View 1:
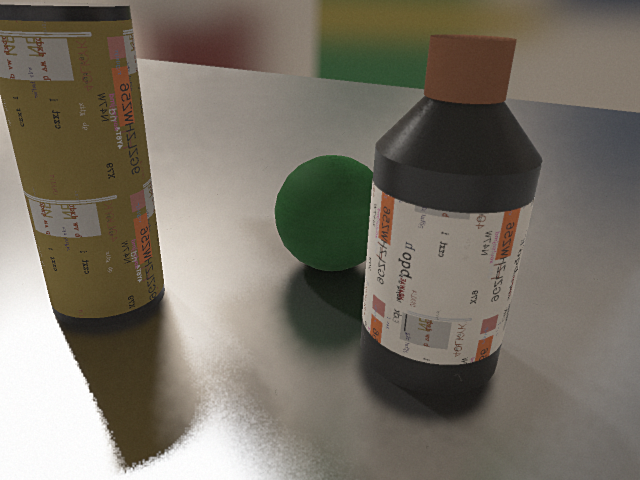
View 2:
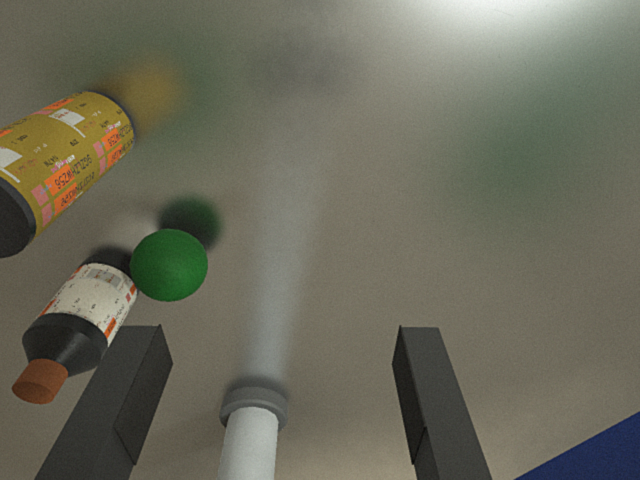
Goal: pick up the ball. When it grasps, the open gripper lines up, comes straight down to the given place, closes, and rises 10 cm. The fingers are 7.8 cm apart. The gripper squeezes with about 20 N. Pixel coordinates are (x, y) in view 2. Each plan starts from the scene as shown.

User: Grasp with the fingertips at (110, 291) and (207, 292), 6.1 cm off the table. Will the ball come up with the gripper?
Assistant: No.

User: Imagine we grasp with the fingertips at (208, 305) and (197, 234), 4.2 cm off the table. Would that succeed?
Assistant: No
